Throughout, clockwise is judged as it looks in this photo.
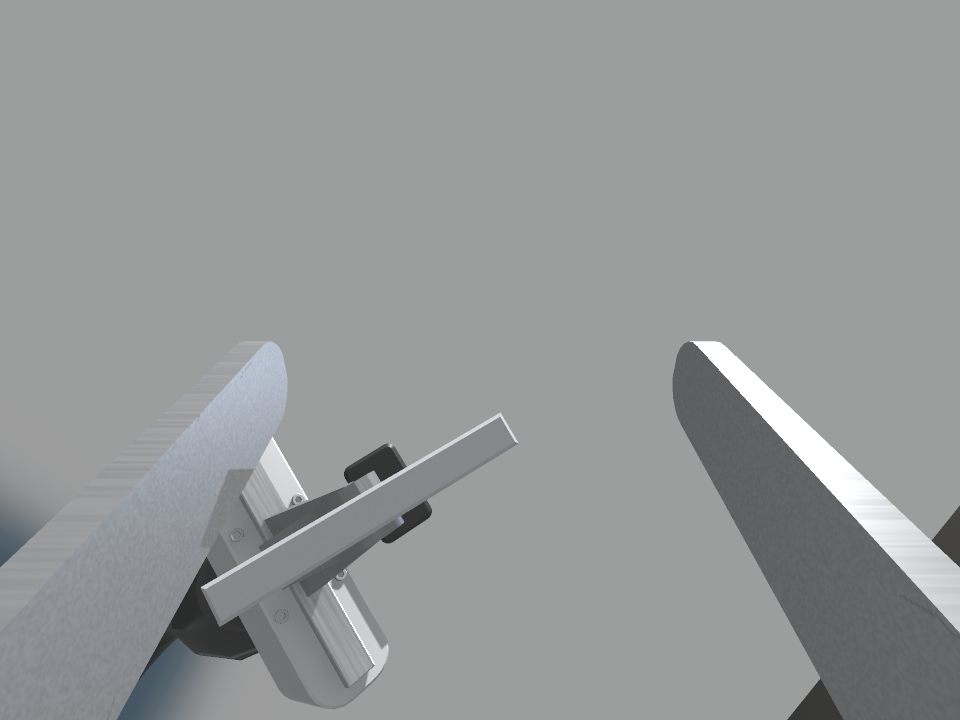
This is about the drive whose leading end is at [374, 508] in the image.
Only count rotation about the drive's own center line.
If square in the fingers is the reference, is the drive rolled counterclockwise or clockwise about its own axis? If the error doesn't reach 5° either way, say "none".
none
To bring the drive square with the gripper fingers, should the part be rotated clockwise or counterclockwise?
counterclockwise
